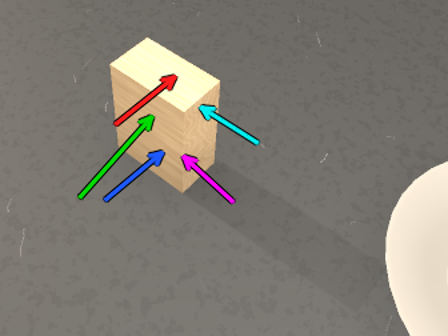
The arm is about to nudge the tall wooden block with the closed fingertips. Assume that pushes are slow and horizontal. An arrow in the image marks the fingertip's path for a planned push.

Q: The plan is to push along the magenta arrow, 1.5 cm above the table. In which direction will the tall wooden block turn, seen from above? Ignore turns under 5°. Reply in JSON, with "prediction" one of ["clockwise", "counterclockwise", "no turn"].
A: {"prediction": "no turn"}
